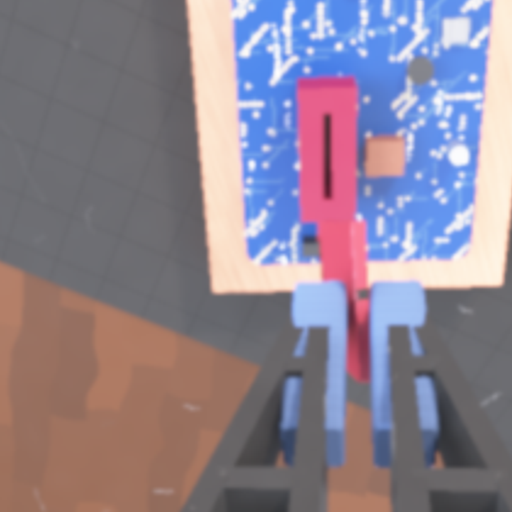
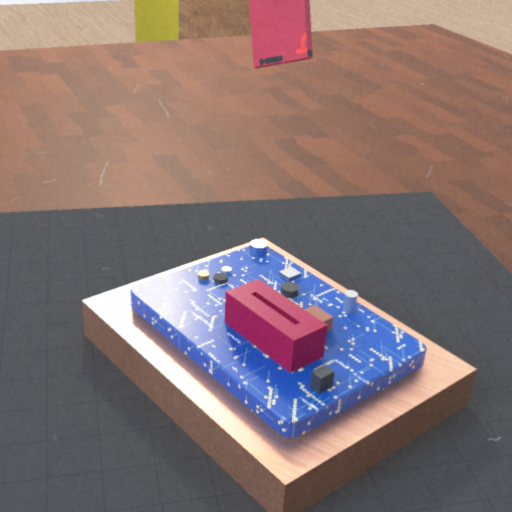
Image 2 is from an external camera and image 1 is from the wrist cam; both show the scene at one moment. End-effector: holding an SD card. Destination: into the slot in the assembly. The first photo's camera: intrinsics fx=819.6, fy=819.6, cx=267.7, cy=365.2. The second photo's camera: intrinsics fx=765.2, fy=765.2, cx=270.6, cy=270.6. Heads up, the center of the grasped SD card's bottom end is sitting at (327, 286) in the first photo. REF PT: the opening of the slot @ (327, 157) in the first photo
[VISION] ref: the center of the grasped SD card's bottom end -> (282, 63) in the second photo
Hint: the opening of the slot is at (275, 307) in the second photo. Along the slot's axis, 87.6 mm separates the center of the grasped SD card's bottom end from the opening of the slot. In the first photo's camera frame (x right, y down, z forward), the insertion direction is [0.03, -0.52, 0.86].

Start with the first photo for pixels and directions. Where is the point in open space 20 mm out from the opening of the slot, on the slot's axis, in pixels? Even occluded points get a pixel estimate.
(330, 180)
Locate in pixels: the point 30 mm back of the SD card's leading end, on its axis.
(360, 302)
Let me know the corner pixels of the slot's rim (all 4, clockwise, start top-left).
(322, 113), (332, 113), (332, 199), (323, 199)
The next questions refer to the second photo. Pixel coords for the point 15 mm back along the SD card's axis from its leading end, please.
(278, 11)
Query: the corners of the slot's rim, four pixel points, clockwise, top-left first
(250, 293), (256, 291), (300, 322), (295, 324)
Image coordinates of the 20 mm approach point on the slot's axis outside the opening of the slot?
(278, 259)
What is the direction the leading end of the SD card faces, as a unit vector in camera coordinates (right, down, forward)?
[0.07, 0.98, 0.17]
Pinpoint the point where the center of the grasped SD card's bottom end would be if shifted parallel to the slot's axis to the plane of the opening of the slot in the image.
(265, 307)
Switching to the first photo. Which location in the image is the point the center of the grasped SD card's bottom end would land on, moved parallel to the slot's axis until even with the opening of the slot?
(317, 150)
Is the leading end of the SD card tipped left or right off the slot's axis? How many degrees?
left, 9.5 deg
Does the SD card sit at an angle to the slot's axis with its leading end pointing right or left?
left
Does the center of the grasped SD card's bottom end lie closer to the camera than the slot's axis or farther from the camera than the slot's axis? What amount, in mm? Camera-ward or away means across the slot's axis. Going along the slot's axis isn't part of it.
closer, 2.4 mm
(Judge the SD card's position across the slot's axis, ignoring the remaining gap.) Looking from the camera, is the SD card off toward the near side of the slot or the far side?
Near side
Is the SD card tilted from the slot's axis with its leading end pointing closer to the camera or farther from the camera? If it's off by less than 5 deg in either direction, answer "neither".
farther
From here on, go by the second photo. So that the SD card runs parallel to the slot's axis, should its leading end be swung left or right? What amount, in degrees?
left, 7.9 deg
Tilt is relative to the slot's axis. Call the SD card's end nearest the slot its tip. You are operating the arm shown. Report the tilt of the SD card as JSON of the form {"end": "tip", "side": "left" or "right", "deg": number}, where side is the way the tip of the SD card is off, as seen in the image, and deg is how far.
{"end": "tip", "side": "right", "deg": 7.9}
